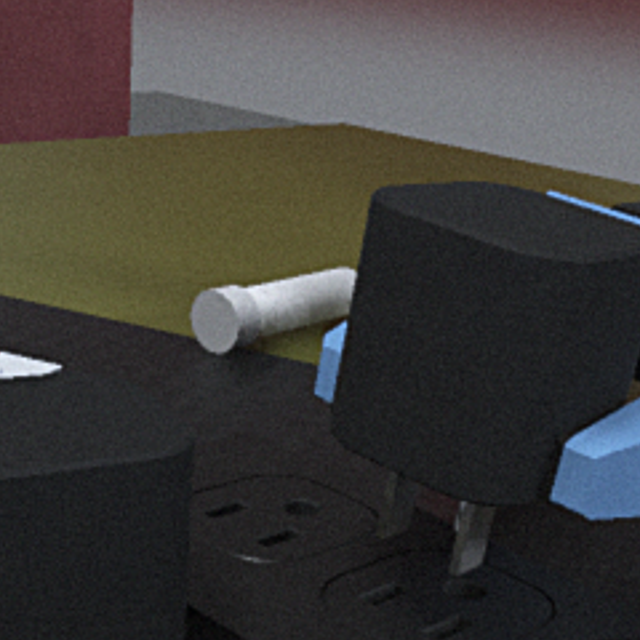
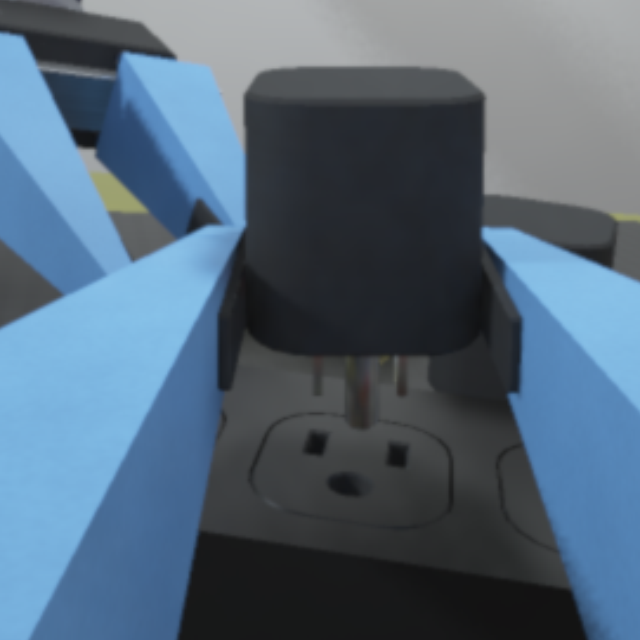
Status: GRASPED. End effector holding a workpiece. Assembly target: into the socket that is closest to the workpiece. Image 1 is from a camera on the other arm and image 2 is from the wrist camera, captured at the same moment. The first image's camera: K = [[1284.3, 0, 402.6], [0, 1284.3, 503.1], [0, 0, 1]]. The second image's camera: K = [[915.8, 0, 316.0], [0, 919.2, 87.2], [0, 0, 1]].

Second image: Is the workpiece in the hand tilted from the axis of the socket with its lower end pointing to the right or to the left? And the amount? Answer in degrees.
4° right
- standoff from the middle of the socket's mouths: 9.4 mm
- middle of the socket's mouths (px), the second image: [354, 464]
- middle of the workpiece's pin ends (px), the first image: [447, 542]
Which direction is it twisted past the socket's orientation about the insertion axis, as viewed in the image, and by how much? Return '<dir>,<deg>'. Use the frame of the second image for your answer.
counterclockwise,7
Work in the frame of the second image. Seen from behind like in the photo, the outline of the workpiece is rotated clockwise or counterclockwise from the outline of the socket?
counterclockwise
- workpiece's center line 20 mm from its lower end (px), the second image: [360, 273]
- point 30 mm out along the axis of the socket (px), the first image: [466, 408]
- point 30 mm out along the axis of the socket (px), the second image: [371, 267]
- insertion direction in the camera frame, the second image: [-0.08, 0.99, 0.09]
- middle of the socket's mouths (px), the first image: [439, 599]
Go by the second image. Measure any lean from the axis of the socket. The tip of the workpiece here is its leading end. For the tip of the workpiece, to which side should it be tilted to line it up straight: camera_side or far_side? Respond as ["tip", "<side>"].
["tip", "camera_side"]
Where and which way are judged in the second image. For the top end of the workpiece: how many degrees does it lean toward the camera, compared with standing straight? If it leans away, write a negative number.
+3°
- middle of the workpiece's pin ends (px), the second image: [360, 403]
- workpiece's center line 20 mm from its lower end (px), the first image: [478, 414]
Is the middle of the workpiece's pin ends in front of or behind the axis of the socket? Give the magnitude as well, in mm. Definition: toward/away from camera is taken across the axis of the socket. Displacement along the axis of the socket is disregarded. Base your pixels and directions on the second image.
0.1 mm in front
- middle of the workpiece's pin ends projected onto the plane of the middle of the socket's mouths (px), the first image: [439, 599]
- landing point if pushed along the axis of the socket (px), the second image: [355, 464]
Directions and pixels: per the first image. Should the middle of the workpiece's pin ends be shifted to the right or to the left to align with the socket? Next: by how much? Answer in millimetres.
0.0 mm
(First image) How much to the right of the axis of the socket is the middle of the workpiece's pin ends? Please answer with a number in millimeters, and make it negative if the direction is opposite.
0.0
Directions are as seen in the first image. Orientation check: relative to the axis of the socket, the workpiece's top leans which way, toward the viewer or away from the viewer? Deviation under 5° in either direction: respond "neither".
neither
